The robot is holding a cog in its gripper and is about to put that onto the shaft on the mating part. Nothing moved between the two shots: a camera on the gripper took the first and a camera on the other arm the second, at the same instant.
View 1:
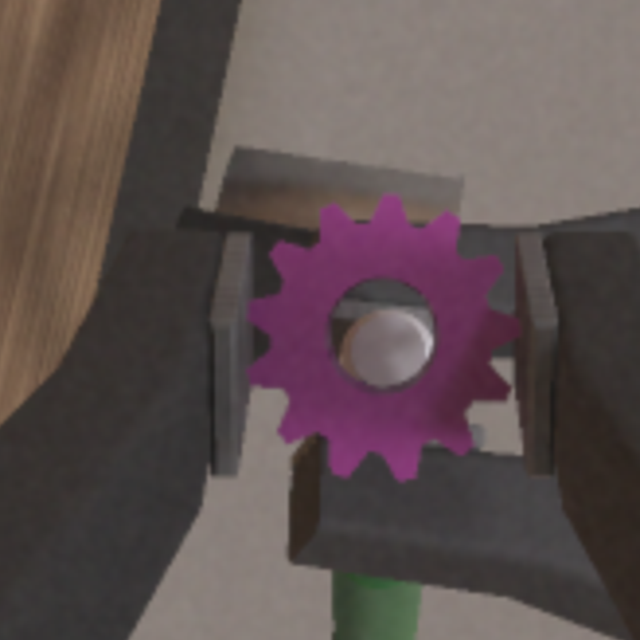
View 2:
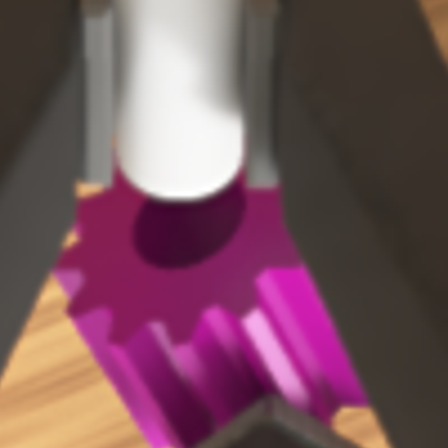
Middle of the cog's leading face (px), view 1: (382, 332)
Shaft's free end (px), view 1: (388, 351)
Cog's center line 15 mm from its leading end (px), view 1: (382, 335)
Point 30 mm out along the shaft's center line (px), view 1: (394, 225)
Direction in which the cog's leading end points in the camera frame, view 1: [-0.02, 0.23, 0.97]
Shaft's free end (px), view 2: (179, 160)
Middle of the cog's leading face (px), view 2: (188, 217)
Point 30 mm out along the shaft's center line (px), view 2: (179, 414)
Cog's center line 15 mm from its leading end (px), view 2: (254, 333)
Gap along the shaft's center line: 7.1 mm
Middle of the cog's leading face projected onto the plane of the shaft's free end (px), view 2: (188, 153)
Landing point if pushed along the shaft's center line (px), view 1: (381, 359)
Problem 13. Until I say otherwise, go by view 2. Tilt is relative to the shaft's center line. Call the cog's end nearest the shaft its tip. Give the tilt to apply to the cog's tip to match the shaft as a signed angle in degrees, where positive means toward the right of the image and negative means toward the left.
+22°
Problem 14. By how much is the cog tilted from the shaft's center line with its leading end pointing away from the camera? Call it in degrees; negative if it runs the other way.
-1
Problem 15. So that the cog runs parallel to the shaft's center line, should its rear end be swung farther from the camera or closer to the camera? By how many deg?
Closer, 1°
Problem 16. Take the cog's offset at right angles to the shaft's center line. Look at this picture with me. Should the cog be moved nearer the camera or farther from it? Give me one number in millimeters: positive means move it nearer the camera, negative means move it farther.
+0.8 mm
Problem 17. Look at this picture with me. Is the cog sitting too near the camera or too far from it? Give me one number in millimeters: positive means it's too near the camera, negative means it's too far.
-0.8 mm
